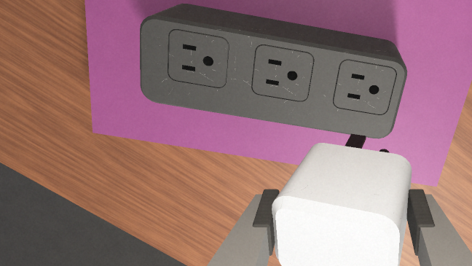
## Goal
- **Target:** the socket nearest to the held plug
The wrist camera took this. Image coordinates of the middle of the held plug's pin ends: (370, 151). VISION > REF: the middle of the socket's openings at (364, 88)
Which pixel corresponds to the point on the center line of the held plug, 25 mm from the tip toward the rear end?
(355, 187)

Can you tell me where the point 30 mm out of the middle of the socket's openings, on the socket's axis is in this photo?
(367, 110)

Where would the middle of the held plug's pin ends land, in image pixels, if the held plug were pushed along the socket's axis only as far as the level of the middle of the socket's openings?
(362, 88)

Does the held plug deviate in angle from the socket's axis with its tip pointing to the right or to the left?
Right

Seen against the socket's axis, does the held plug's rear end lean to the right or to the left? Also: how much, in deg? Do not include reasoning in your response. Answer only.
16 degrees left

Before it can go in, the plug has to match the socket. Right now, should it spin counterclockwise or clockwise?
clockwise

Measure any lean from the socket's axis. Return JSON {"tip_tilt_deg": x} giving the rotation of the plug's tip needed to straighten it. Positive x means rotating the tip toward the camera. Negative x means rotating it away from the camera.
{"tip_tilt_deg": 3}

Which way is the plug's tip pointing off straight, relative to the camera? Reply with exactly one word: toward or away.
away
